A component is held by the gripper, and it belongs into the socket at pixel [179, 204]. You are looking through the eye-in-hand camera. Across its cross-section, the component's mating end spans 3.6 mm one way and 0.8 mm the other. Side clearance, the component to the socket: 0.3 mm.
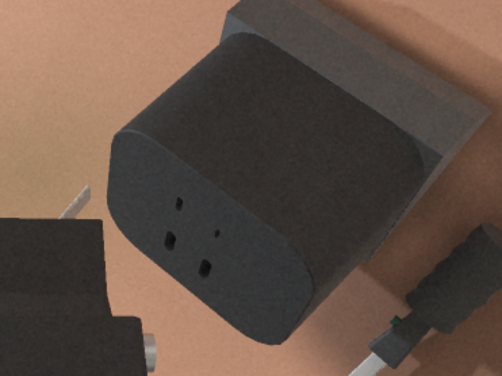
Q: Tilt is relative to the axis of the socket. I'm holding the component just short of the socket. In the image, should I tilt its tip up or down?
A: Down
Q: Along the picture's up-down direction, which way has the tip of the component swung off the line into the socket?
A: Upward
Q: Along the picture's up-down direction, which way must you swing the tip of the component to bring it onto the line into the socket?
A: Downward
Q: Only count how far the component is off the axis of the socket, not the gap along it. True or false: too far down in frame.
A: False
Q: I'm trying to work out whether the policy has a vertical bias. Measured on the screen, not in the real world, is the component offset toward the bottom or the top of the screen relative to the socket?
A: Top
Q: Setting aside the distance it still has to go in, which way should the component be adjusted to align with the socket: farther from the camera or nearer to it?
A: Farther
